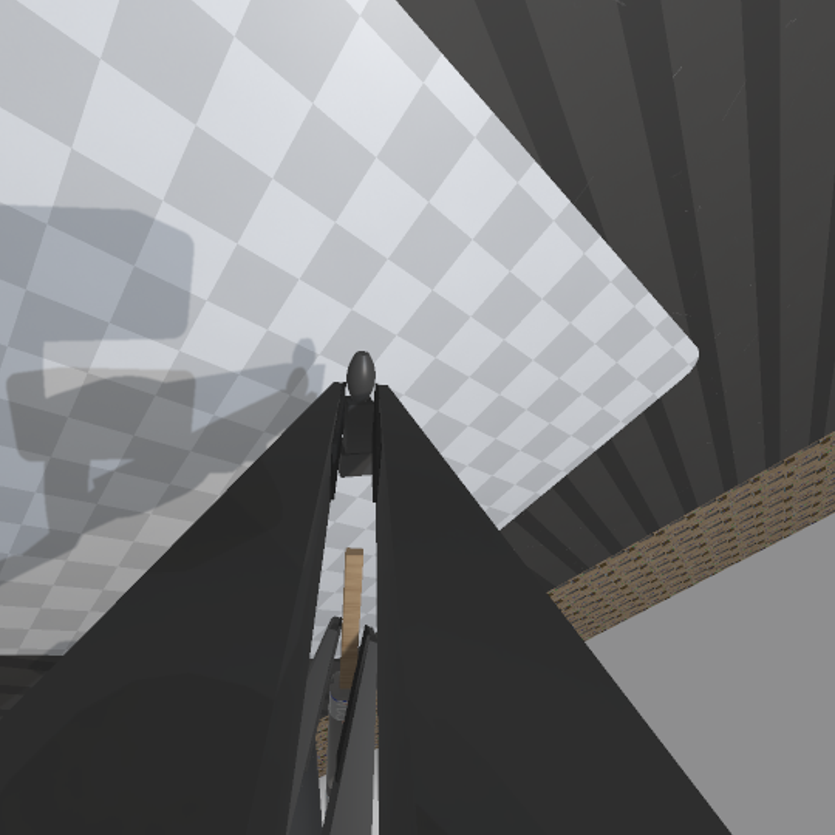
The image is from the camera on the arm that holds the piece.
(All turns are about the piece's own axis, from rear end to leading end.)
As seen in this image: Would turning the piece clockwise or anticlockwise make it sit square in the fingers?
Clockwise
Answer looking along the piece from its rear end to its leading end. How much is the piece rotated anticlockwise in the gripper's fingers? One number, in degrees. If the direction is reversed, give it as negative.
14
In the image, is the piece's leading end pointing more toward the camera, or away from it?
Away
